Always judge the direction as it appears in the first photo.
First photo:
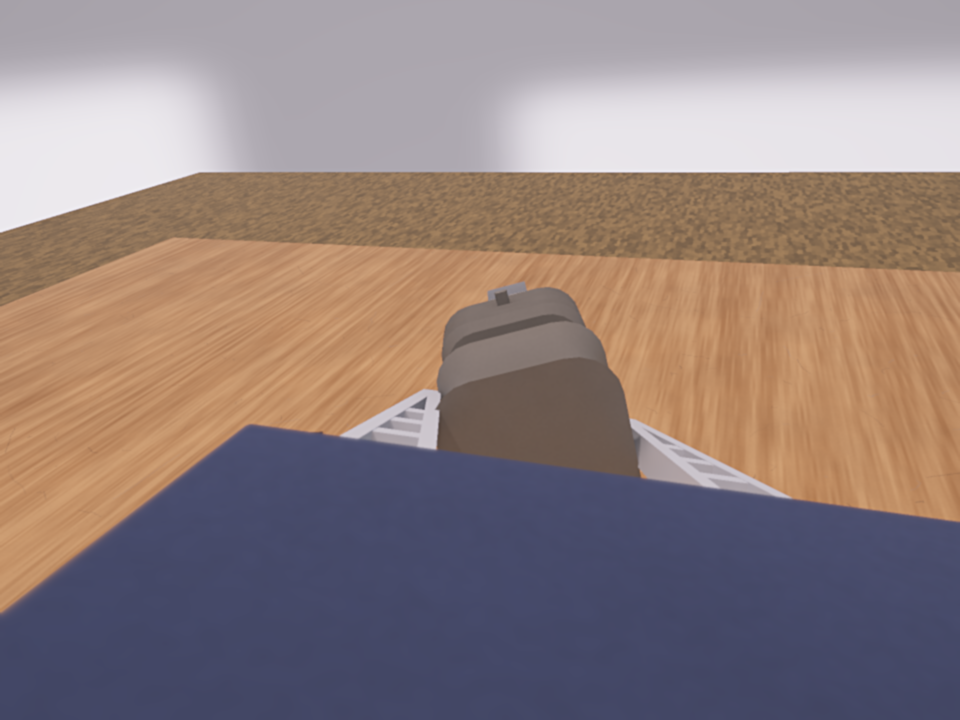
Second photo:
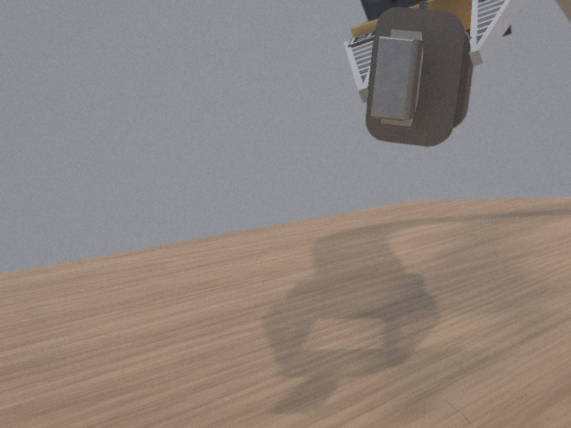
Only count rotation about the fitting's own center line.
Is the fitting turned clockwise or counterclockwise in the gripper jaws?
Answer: Counterclockwise
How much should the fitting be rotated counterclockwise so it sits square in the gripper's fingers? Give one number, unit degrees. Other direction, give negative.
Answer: -24
